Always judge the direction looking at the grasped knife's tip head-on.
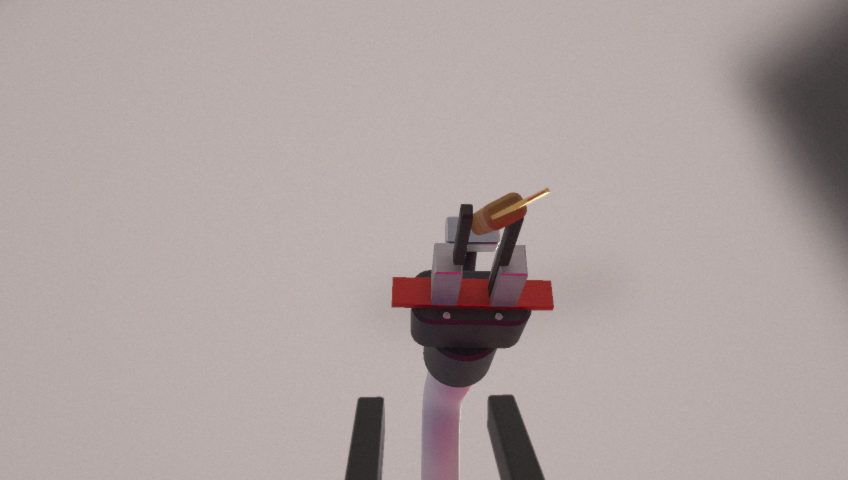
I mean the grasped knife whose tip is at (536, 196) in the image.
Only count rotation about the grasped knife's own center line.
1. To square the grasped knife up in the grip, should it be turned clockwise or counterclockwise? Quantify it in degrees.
Clockwise, 28.6°
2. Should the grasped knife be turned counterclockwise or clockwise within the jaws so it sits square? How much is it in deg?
Clockwise, 28.6°
